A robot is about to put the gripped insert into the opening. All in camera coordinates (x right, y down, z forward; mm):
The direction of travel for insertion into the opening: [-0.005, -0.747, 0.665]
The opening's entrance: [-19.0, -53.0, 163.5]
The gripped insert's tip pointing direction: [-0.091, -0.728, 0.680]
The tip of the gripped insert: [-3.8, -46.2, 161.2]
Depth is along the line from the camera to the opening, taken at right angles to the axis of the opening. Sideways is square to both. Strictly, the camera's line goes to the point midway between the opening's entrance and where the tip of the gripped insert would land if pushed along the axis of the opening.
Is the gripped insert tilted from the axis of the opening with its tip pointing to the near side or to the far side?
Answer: far side
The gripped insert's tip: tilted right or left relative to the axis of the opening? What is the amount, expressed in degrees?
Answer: 5 degrees left
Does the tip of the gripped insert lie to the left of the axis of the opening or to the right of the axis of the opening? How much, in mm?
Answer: 15.3 mm right
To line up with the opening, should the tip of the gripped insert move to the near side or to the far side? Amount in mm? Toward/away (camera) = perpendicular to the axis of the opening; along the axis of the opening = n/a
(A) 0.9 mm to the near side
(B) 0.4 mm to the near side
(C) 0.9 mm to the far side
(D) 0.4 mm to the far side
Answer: A
